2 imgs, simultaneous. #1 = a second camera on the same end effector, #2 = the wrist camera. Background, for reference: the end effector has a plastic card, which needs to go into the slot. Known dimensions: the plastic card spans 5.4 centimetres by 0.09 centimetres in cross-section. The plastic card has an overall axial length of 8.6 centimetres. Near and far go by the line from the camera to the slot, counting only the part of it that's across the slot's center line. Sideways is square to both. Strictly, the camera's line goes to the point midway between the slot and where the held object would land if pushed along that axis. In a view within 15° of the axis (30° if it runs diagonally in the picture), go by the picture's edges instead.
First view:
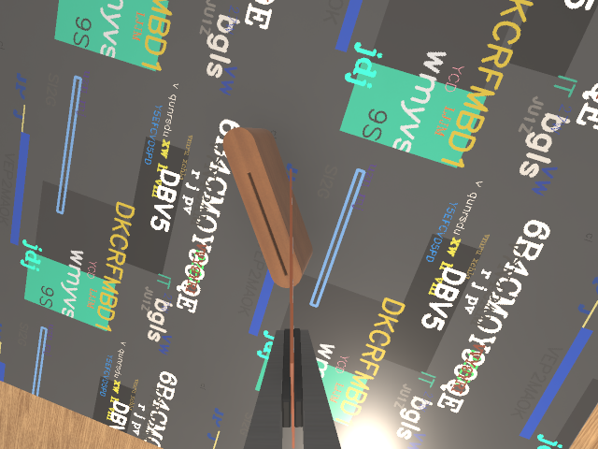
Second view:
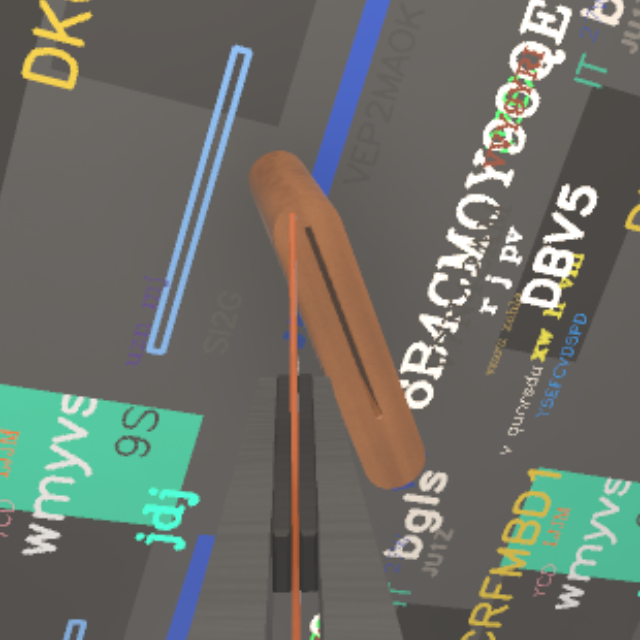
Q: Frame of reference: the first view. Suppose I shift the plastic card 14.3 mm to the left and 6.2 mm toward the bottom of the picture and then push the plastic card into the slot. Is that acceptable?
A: Not yet. Swing the plastic card's back end 10° to the left and 27° toward the top of the picture, pivoting on its leading end. Roll it 22° anticlockwise, as seen from its back end. Then make that move, and push it straight in.
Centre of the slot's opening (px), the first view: (267, 225)
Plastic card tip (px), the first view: (291, 219)
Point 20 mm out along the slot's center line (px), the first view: (256, 235)
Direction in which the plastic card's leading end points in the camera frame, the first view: [-0.02, -0.65, 0.76]
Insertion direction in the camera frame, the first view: [0.17, -0.23, 0.96]
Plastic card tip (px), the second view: (296, 383)
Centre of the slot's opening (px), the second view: (345, 326)
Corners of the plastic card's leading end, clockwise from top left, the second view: (292, 267), (296, 267), (299, 506), (295, 506)
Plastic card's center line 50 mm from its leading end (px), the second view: (295, 403)
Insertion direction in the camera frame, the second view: [-0.21, -0.26, 0.94]
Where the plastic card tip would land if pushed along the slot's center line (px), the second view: (286, 356)
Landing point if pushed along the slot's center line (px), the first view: (296, 213)
